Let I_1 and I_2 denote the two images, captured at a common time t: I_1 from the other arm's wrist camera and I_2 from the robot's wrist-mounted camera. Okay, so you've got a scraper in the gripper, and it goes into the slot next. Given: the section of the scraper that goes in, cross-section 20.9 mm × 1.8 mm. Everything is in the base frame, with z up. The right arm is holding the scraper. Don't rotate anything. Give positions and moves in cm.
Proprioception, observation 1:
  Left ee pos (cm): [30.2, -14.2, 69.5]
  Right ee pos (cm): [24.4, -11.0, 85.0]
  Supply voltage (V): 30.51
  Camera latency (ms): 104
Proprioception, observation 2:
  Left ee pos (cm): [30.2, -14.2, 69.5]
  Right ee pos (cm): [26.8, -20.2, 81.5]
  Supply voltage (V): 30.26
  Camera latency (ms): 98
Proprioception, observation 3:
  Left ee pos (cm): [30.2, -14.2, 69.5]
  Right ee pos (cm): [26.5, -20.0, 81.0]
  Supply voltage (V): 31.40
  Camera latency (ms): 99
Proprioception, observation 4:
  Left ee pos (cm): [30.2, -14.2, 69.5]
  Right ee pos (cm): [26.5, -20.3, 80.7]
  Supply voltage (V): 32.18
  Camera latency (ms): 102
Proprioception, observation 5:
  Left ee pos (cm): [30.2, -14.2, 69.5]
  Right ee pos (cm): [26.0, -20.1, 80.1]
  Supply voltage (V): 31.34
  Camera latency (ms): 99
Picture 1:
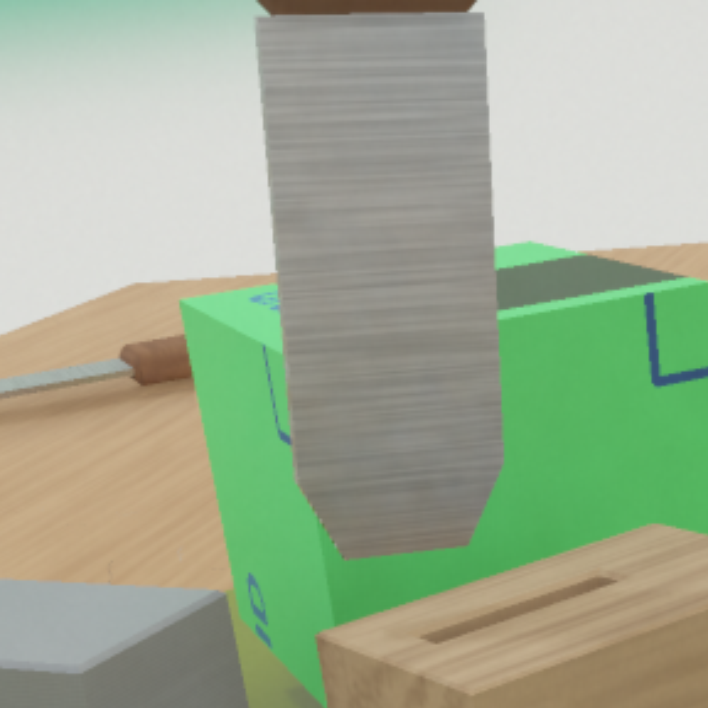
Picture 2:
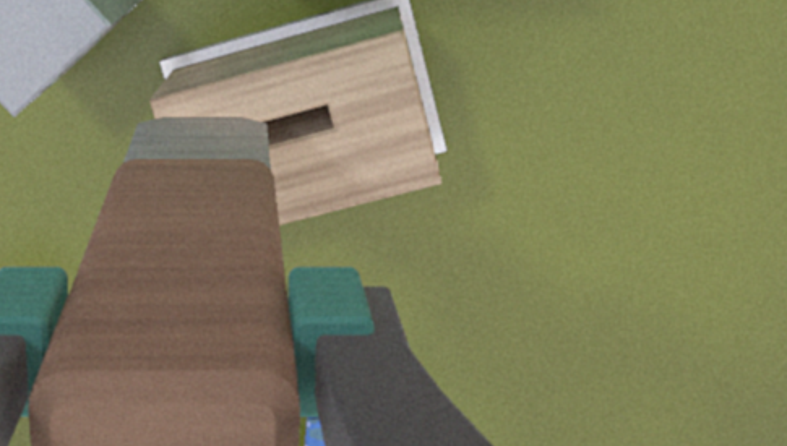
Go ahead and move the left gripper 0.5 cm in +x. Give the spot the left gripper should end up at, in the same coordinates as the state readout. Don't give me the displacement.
[30.7, -14.2, 69.5]
